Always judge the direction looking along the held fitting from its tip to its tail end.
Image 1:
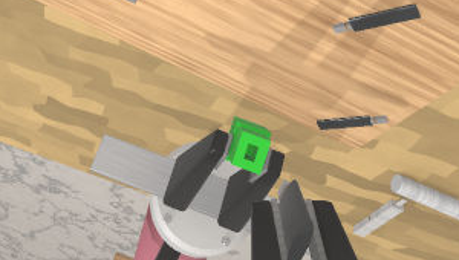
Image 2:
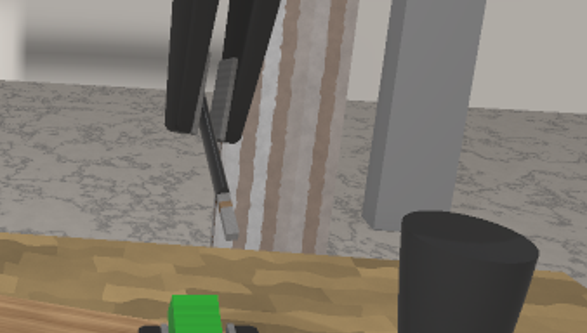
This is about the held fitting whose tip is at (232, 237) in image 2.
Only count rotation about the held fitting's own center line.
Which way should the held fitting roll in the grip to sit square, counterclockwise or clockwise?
clockwise
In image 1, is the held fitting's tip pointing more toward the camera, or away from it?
away
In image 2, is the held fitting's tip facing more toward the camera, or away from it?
toward
